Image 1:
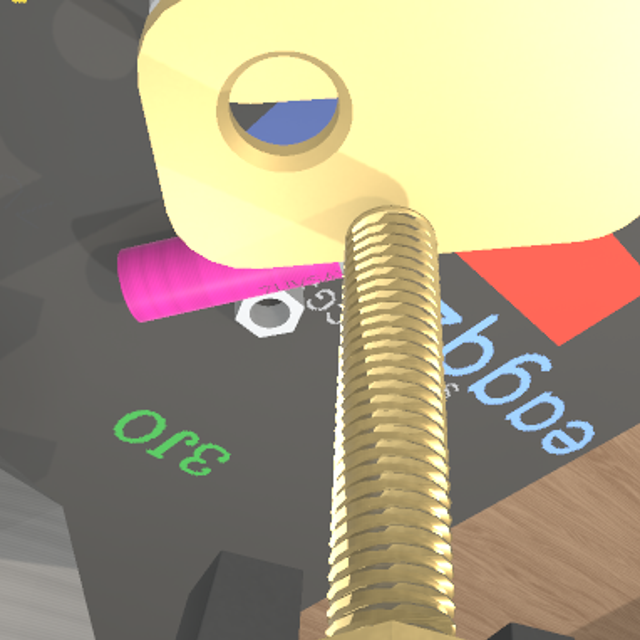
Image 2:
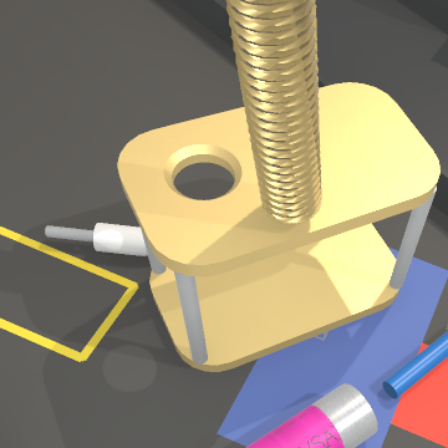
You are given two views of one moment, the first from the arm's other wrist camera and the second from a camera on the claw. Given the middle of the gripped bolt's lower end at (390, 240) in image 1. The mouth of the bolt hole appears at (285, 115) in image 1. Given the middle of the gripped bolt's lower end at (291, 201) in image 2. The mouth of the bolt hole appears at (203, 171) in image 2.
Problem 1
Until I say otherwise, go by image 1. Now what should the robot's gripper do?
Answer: Swing the gripped bolt's rear end 8 degrees to the right, pivoting on its tip. Shift the gripped bolt 13.6 mm to the left and 23.6 mm toward the viewer. Then guide it straight in.
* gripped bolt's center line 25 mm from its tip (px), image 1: (391, 348)
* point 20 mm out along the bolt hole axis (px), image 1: (293, 194)
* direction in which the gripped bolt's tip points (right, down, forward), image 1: [0.00, -0.77, 0.64]
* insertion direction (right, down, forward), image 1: [-0.13, -0.75, 0.65]
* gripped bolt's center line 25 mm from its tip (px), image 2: (284, 128)
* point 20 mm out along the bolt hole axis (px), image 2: (196, 110)
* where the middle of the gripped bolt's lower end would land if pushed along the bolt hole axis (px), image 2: (291, 213)
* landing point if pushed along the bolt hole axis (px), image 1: (387, 223)
